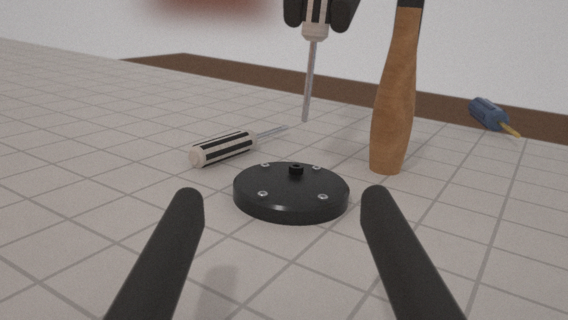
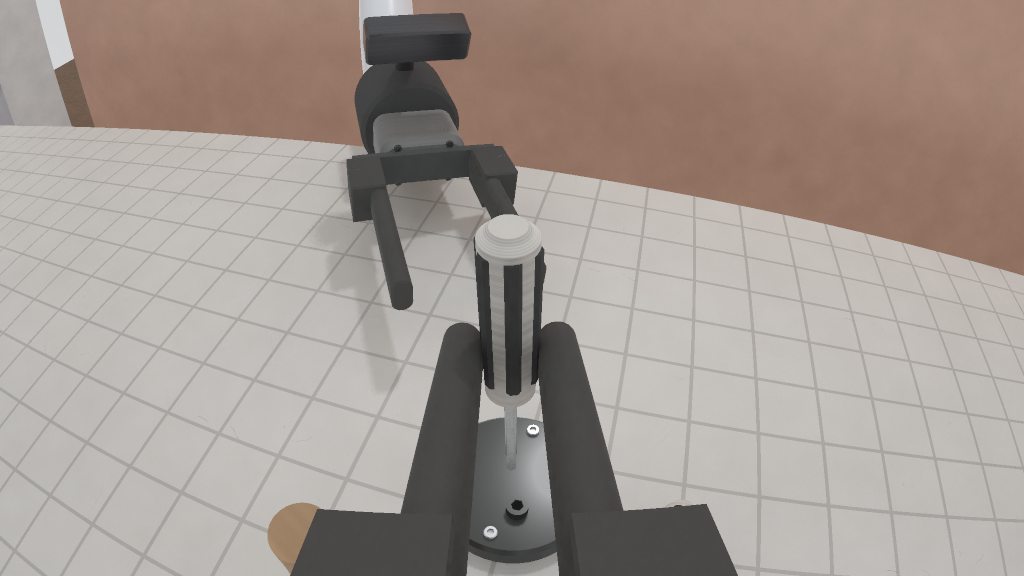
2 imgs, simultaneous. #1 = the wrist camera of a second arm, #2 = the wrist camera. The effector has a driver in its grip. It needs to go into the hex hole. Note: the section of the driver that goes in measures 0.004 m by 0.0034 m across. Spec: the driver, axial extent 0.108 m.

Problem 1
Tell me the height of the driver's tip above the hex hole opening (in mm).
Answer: 29

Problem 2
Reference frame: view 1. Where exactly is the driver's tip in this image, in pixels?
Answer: (304, 121)

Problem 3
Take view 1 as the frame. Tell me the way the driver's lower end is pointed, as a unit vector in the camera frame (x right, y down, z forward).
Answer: [-0.10, 0.94, 0.33]

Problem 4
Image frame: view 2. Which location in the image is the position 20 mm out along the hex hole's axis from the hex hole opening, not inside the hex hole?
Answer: (518, 481)

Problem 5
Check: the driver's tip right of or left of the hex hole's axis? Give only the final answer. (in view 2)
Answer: left

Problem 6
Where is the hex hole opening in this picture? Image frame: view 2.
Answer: (517, 505)

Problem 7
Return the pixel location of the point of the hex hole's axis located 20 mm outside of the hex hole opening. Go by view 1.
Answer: (298, 134)

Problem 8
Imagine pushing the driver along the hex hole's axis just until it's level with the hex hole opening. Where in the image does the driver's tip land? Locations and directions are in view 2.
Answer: (509, 502)

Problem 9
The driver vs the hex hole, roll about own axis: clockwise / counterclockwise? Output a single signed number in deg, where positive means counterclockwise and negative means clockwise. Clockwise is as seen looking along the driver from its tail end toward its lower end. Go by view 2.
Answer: -18

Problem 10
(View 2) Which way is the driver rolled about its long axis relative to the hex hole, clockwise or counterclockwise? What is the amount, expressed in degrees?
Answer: 18 degrees clockwise

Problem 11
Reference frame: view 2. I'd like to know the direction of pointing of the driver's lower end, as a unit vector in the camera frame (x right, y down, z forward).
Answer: [0.01, 0.72, 0.69]

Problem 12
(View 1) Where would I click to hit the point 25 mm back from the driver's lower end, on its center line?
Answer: (309, 79)

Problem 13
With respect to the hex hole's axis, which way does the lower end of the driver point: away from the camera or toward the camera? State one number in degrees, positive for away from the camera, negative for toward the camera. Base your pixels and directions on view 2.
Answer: 2

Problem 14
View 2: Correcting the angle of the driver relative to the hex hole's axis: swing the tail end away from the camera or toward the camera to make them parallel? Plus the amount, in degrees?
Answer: 2 degrees away

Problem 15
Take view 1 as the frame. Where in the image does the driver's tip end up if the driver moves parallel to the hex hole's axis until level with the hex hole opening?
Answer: (300, 167)

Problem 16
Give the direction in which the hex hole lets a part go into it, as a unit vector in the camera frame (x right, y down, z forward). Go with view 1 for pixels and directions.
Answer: [-0.06, 0.93, 0.35]

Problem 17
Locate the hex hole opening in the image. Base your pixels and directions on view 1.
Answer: (296, 165)

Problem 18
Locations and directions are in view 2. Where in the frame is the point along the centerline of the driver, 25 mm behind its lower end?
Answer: (510, 430)

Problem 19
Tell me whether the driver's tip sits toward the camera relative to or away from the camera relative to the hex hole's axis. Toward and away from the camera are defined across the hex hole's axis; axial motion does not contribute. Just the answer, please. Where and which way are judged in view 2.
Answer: away

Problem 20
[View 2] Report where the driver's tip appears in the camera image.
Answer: (511, 466)

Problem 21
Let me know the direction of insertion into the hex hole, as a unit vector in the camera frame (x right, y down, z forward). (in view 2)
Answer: [-0.02, 0.75, 0.66]

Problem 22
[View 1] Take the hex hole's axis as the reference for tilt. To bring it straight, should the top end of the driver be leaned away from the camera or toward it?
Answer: Lean it 2 degrees toward the camera.

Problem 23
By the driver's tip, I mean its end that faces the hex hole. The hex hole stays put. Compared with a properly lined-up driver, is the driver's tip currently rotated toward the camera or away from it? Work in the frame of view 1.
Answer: The tip is rotated 2° toward the camera.
